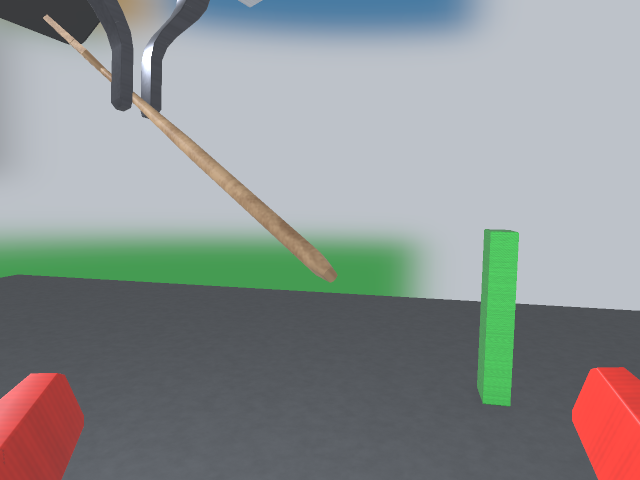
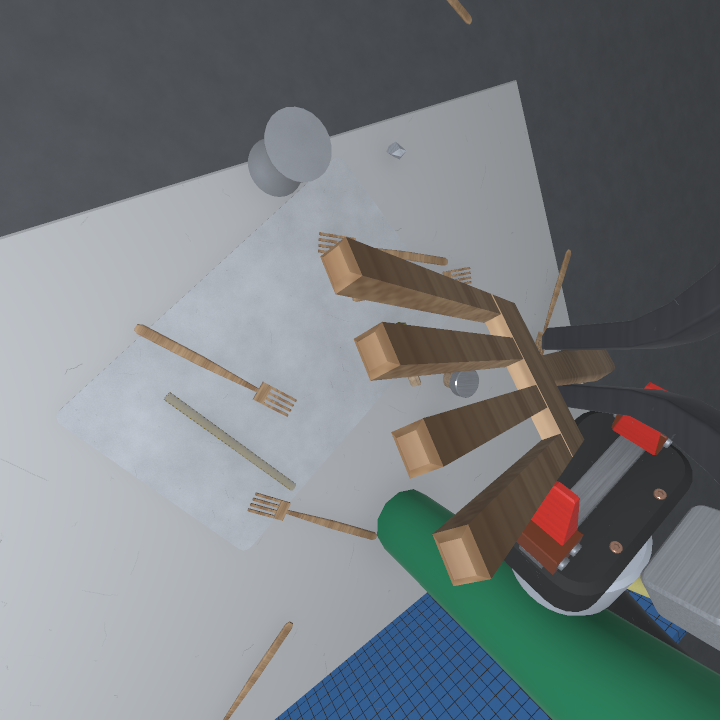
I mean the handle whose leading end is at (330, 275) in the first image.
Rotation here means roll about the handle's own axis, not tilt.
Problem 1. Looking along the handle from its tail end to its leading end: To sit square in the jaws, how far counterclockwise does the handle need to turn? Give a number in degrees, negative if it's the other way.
-26.5
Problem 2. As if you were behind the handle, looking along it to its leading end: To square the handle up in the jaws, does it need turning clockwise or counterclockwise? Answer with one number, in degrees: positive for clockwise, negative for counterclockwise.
26.5
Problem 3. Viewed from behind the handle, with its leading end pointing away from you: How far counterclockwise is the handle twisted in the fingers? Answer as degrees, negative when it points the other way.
26.5
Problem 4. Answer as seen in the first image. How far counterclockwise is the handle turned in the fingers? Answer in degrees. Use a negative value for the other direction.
-26.5
